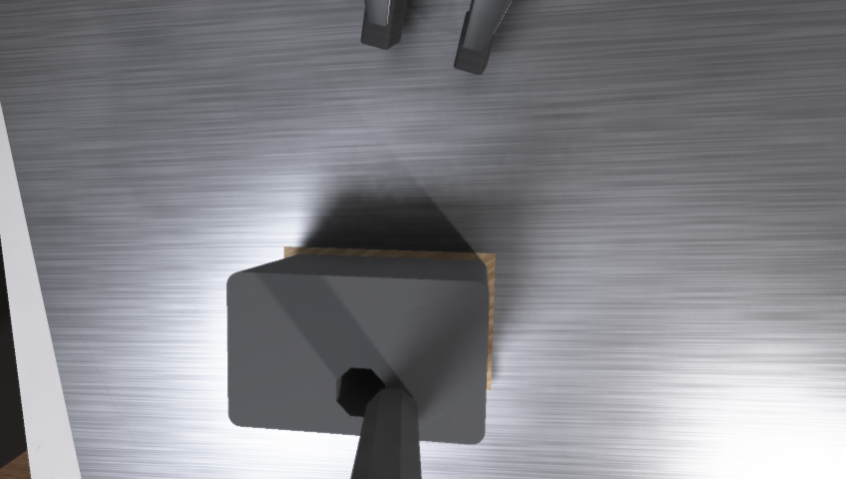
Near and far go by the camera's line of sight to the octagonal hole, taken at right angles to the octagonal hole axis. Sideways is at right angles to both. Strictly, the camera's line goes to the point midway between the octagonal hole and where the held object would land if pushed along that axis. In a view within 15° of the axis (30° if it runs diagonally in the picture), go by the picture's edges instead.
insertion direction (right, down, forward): [0.12, -0.08, 0.99]
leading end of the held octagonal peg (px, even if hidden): [392, 412]
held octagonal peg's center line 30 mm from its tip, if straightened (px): [369, 465]
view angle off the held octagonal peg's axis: 21 degrees
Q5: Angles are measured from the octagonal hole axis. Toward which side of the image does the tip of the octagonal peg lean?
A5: Left
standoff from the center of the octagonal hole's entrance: 1 mm
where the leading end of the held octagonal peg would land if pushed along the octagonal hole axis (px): [392, 410]
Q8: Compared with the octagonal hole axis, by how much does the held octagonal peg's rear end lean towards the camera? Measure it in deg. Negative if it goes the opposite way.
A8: 7
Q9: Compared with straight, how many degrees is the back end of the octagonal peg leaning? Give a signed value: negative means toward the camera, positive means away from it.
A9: -7°
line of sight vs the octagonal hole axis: 26 degrees
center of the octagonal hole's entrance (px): [360, 392]
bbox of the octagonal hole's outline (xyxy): [336, 367, 385, 417]
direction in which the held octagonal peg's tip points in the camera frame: [-0.04, -0.02, 1.00]
